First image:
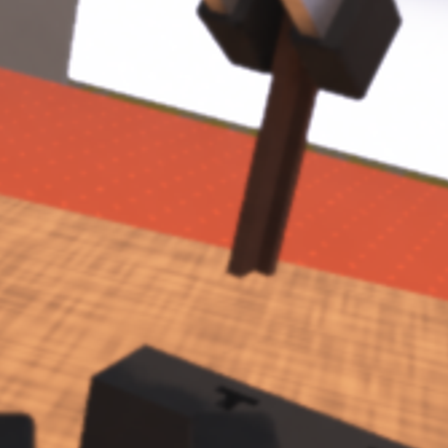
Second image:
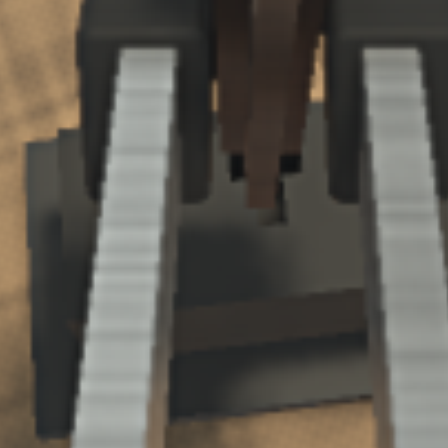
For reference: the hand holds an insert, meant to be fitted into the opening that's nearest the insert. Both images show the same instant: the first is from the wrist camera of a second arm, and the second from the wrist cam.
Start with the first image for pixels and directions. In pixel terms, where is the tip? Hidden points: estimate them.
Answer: x=244, y=270

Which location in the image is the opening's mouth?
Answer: x=231, y=400

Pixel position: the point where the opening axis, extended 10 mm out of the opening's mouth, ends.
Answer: x=242, y=352

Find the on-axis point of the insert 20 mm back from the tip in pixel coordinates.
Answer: x=269, y=161

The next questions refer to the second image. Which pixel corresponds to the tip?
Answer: x=260, y=167

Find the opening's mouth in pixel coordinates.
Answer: x=268, y=186

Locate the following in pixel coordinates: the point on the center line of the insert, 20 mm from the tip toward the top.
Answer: x=264, y=112

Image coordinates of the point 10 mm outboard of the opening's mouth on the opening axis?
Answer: x=268, y=164

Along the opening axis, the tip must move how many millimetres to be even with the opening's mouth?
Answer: 27 mm

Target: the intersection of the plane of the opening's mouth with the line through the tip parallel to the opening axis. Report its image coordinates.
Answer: x=261, y=227

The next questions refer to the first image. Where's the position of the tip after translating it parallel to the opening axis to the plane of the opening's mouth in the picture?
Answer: x=214, y=405

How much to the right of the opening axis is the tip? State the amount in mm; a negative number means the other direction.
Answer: -3

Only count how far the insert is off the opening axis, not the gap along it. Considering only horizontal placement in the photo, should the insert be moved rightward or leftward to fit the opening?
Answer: It should be moved rightward.

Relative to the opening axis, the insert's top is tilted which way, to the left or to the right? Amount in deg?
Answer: 1 degree right

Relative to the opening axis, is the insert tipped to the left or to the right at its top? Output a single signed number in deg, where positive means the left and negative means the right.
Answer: -1

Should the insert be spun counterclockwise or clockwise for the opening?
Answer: Counterclockwise

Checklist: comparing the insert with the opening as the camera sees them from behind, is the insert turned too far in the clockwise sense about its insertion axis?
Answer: Yes

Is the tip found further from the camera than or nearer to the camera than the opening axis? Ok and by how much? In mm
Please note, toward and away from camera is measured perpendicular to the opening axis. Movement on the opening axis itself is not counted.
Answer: 4 mm nearer

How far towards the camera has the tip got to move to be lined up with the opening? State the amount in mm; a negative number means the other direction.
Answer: -4

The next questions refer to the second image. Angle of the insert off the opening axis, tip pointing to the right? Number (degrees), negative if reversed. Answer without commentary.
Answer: -1

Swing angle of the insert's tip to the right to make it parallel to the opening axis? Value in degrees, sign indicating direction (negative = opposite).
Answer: 1
